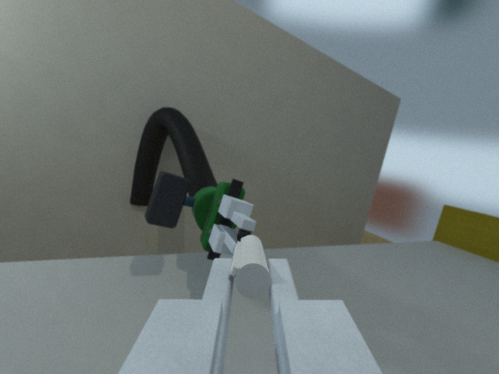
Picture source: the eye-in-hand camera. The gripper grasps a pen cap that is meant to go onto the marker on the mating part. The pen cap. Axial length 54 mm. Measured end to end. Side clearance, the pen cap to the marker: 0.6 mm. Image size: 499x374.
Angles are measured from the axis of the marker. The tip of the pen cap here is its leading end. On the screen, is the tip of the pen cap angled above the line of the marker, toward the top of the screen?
Yes
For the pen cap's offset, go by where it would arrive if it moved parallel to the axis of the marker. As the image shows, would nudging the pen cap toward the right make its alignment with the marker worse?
Yes
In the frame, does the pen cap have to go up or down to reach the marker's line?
It has to go down in the frame.
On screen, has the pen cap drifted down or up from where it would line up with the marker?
Up
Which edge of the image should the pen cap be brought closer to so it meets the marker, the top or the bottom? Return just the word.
bottom
